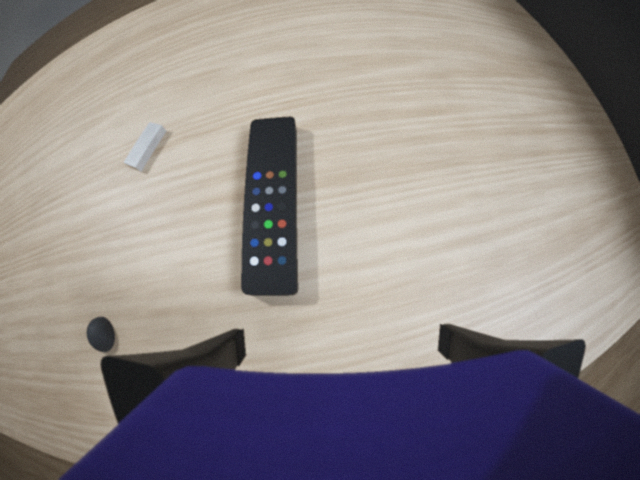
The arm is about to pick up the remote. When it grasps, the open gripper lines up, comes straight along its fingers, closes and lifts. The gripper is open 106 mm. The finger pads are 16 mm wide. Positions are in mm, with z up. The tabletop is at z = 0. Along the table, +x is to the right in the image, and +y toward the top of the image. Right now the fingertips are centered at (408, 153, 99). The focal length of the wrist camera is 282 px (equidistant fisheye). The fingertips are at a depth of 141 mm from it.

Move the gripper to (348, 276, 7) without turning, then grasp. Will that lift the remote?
Yes.

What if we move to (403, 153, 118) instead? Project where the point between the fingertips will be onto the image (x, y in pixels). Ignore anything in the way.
(336, 348)

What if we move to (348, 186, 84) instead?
(242, 284)

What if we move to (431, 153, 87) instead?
(382, 339)

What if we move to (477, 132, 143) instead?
(505, 388)
